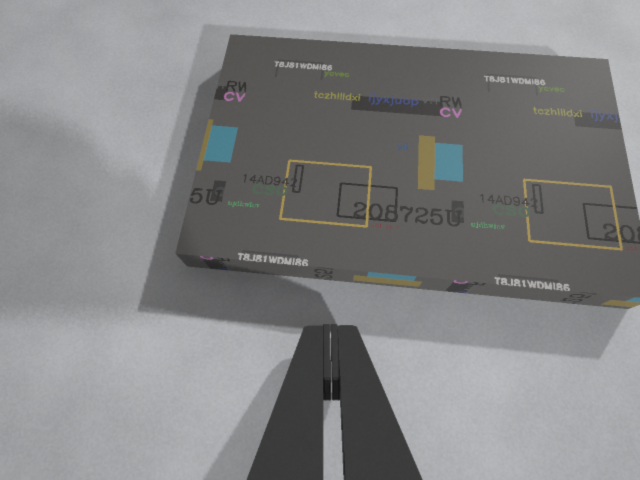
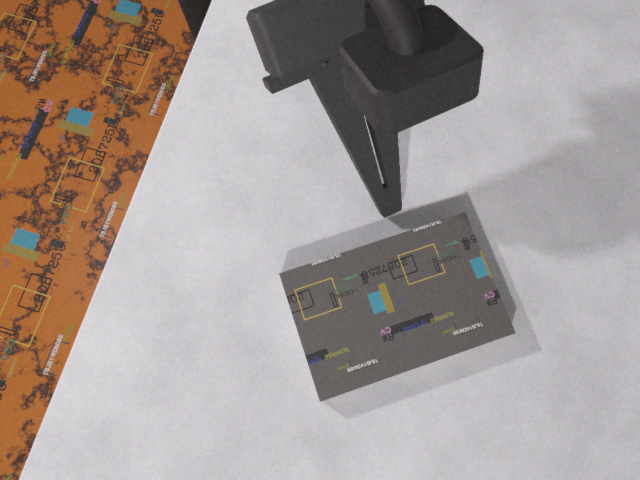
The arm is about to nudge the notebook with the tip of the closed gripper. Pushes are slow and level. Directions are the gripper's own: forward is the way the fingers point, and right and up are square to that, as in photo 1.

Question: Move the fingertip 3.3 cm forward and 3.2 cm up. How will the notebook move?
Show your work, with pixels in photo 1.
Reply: The push goes from (330, 333) to (327, 184).
In photo 1, it goes mostly up.
The center of mass is at (408, 157).
The push's line passes left of the center of mass.
Pushing up, left of the center of mass, turns it clockwise.
Answer: It slides, and turns clockwise by about 15° (seen from above).
